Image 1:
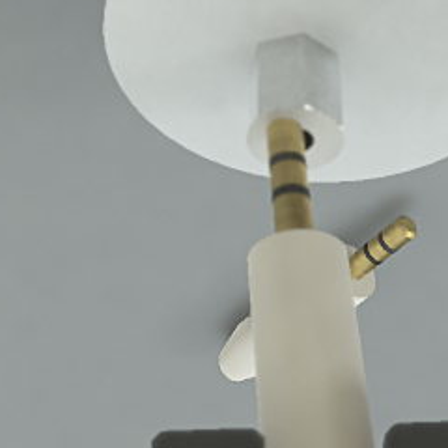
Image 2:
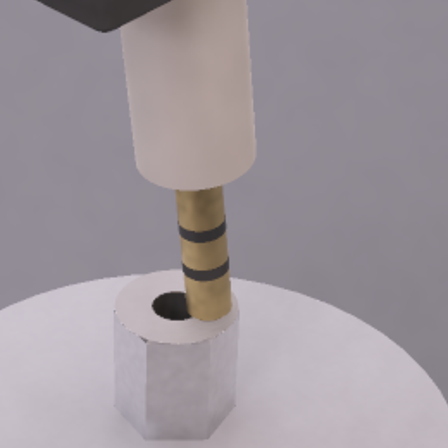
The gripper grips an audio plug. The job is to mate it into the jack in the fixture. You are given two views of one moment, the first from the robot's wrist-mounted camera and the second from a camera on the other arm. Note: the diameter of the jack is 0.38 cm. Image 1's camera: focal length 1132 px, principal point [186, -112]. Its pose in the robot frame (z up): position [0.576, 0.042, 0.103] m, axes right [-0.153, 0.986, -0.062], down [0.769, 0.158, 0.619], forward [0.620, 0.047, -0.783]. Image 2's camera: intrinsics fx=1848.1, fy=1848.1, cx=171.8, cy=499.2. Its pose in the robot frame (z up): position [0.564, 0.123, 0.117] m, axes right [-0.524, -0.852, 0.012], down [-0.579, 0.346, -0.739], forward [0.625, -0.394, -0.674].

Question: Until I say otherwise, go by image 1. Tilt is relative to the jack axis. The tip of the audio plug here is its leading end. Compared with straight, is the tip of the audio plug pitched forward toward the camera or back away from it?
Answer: The tip is pitched forward toward the camera.
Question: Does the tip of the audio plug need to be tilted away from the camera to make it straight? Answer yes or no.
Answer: yes
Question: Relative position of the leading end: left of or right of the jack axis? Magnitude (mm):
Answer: Left, 1.1 mm
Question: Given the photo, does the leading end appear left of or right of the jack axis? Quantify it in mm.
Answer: Left, 1.1 mm
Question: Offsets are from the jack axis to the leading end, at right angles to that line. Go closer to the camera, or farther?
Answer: Farther.
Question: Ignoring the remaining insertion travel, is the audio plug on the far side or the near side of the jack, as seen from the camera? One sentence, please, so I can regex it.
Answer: It is on the near side.
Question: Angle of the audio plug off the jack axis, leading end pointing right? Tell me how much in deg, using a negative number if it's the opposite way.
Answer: -5
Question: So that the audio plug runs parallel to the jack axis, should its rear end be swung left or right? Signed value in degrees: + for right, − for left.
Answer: -5
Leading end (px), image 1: [283, 125]
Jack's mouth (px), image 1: [295, 140]
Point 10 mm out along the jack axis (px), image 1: [296, 227]
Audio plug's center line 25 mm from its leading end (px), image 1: [310, 382]
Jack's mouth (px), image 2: [176, 306]
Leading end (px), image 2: [210, 311]
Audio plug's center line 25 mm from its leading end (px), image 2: [183, 17]
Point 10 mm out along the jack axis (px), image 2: [178, 196]
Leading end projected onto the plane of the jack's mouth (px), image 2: [209, 314]
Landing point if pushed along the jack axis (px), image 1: [283, 123]
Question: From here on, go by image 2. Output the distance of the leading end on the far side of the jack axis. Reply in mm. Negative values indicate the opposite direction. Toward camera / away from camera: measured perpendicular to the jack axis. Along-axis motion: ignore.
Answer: -1.0
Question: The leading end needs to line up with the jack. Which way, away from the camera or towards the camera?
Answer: Away
